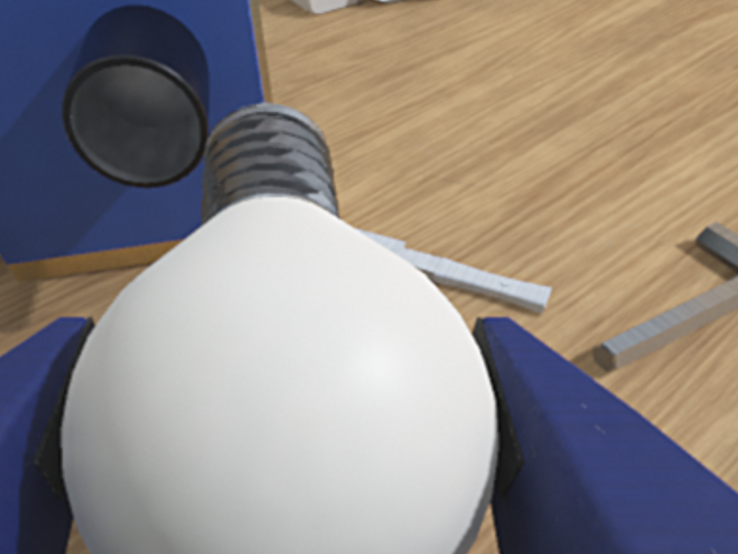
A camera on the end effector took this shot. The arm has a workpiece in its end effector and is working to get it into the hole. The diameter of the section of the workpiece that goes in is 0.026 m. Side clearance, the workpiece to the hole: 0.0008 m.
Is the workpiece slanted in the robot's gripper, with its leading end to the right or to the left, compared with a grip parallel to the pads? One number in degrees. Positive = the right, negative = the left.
-5
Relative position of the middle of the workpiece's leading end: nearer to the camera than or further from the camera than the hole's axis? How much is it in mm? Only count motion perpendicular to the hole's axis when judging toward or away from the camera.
Nearer, 6 mm
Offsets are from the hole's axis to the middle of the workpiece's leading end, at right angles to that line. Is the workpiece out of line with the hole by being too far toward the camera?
Yes
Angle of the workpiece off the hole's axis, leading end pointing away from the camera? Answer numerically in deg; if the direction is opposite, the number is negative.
-8
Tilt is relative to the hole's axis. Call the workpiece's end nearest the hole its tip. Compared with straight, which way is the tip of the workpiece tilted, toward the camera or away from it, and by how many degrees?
Toward the camera, 8°
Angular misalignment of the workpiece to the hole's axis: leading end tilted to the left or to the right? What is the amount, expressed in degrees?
Right, 1°
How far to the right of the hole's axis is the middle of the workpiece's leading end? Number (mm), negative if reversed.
27
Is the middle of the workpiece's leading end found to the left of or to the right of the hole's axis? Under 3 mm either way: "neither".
Right
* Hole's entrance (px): [137, 129]
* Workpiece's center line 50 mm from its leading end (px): [279, 368]
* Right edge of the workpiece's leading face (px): [323, 161]
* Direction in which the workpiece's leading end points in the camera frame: [-0.08, -0.83, 0.55]
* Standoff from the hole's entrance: 17 mm
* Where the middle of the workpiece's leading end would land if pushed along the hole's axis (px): [262, 115]
